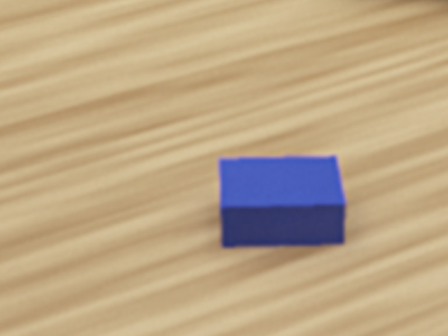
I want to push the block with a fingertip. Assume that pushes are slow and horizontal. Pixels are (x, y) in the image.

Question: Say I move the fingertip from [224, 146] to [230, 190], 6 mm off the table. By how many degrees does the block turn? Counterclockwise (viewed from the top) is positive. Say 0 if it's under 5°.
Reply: 33
